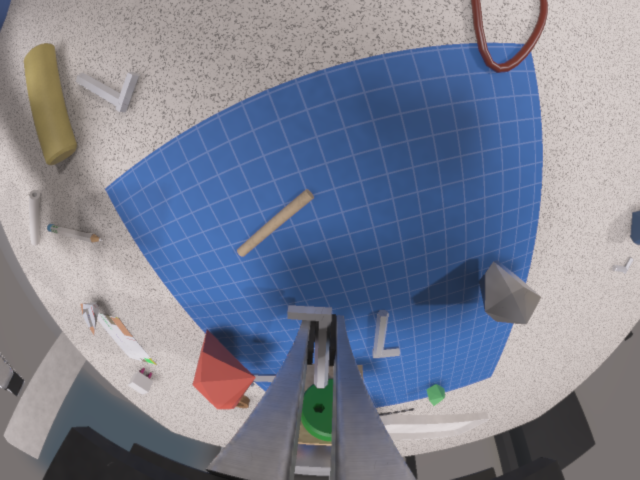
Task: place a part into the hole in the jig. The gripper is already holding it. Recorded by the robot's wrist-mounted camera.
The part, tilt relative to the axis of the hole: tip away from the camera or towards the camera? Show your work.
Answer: If it were straight, the part would be seen about 25° from end-on
It's seen about 45° from end-on
Its rear end leans 45 - 25 = 20° away from the camera, so its tip points towards the camera
So: Towards
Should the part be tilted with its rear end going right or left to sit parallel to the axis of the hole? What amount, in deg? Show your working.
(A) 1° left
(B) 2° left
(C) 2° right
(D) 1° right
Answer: Tip at (320, 384)
50 mm back along its center line: (323, 310)
If it were straight, that would be at (325, 334)
The difference has a component of 3.7 px left
At about 2.22 px/mm, that's 3.7 / 2.22 = 1.7 mm
Its rear end leans asin(1.7 / 50) = 2° that way, so its tip points right
So: C
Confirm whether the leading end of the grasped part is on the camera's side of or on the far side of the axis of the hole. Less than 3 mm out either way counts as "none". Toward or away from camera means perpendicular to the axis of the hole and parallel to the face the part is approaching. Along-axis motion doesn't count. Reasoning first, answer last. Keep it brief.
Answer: Tip at (320, 384), hole at (318, 407)
Gap along the axis ≈ 36.4 mm
Pushed straight in, it lands at (318, 405)
Its miss has a component of 2.5 px away from the camera
Scale that way ≈ 1.27 px/mm
Offset = 2.5 / 1.27 = 2.0 mm
So: none
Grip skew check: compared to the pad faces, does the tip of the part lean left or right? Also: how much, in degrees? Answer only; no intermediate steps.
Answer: 1° right
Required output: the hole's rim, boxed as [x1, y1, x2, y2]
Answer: [312, 403, 324, 412]
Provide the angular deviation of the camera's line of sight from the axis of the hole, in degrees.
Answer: 20
